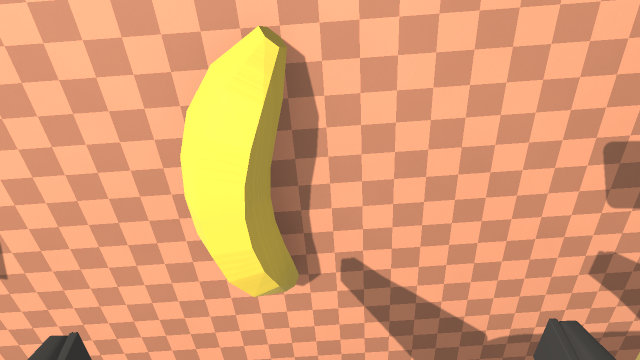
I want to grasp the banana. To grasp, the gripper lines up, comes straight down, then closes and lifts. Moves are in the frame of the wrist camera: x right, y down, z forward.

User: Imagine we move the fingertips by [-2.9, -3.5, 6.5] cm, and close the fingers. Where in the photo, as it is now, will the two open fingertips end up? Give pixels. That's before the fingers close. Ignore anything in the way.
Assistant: [96, 185] and [372, 179]

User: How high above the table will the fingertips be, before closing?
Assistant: 0.7 cm

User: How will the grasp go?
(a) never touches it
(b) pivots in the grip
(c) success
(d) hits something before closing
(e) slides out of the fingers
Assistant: c

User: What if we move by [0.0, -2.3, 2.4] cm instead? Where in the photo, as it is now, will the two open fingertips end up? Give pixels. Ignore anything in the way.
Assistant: [133, 233] and [498, 224]

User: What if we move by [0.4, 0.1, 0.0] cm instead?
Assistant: [109, 354] and [559, 341]
